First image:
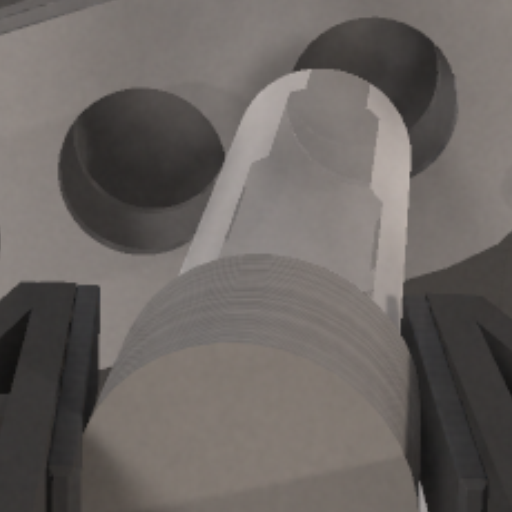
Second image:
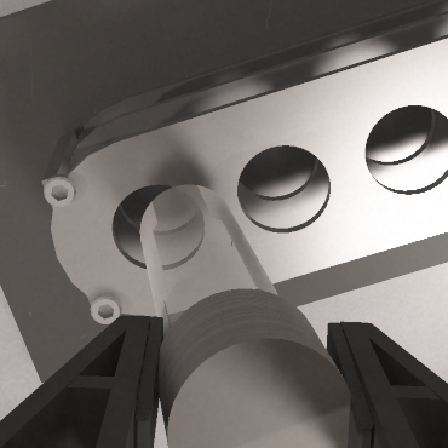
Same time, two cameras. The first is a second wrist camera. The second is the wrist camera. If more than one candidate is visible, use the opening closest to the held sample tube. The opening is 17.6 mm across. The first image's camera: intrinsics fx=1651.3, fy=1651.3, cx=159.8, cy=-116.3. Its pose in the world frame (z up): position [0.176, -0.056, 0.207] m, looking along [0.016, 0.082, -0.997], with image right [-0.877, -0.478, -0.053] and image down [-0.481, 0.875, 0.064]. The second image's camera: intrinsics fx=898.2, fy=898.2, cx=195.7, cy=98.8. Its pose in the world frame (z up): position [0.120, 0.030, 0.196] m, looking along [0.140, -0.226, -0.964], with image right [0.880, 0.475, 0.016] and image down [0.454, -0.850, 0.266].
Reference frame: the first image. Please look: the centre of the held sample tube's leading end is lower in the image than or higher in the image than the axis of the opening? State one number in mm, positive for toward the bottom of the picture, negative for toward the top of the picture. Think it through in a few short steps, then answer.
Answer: Tip at [323, 149], opening at [372, 102]
Gap along the axis ≈ 7.7 mm
Pushed straight in, it lands at [320, 132]
Its miss has a component of 31.3 px toward the bottom of the picture
Scale that way ≈ 9.62 px/mm
Offset = 31.3 / 9.62 = 3.3 mm
So: 3.3
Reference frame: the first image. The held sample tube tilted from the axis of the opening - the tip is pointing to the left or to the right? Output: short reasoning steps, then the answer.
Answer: Tip at [323, 149]
50 mm back along its center line: [272, 374]
If it were straight, that would be at [356, 314]
The difference has a component of 83.6 px to the left
At about 14.66 px/mm, that's 83.6 / 14.66 = 5.7 mm
Its rear end leans asin(5.7 / 50) = 7° that way, so its tip points to the right
So: right
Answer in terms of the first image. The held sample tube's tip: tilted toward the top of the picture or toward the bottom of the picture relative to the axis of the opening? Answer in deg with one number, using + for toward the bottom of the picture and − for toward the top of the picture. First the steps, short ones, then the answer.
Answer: Tip at [323, 149]
50 mm back along its center line: [272, 374]
If it were straight, that would be at [356, 314]
The difference has a component of 64.7 px toward the bottom of the picture
At about 14.31 px/mm, that's 64.7 / 14.31 = 4.5 mm
Its rear end leans asin(4.5 / 50) = 5° that way, so its tip points toward the top of the picture
So: -5
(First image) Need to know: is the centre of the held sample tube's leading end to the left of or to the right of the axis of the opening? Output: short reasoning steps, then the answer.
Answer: Tip at [323, 149], opening at [372, 102]
Gap along the axis ≈ 7.7 mm
Pushed straight in, it lands at [320, 132]
Its miss has a component of 52.2 px to the left
Scale that way ≈ 9.77 px/mm
Offset = 52.2 / 9.77 = 5.3 mm
So: left
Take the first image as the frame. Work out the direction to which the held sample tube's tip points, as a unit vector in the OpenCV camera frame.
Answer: [0.17, -0.15, 0.97]
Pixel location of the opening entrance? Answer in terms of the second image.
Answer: [158, 228]
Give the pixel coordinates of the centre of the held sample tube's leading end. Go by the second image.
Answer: [186, 228]
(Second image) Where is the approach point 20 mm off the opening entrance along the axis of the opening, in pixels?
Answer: [155, 276]
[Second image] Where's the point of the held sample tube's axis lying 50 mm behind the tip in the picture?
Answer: [234, 353]
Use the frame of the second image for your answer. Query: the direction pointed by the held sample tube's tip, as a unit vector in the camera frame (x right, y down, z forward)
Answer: [-0.13, -0.17, 0.98]
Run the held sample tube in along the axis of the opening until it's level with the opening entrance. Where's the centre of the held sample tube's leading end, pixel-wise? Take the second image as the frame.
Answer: [186, 212]
